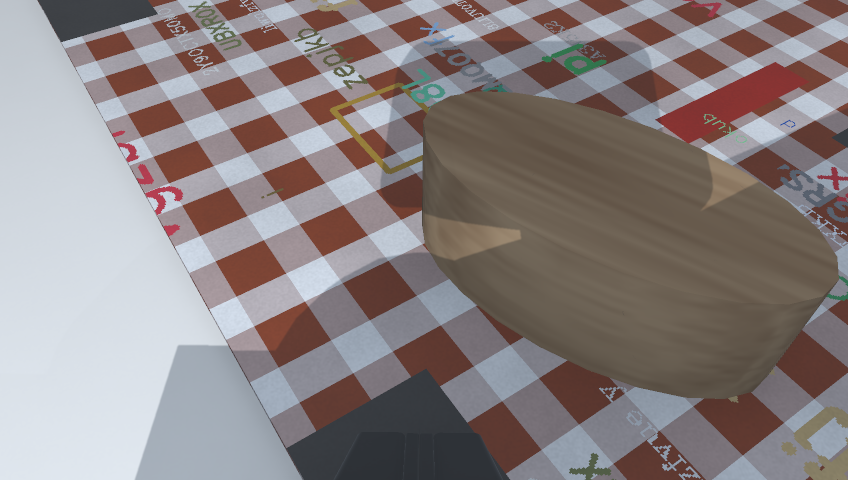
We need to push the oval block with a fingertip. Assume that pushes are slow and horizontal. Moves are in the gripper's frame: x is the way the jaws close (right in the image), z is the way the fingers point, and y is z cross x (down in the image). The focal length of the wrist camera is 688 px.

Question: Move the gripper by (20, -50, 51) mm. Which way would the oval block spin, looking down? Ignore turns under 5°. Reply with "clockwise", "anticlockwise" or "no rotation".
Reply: clockwise

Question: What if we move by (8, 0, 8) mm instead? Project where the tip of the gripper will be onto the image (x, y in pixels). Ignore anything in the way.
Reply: (461, 459)

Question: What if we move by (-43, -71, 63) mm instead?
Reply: (263, 124)
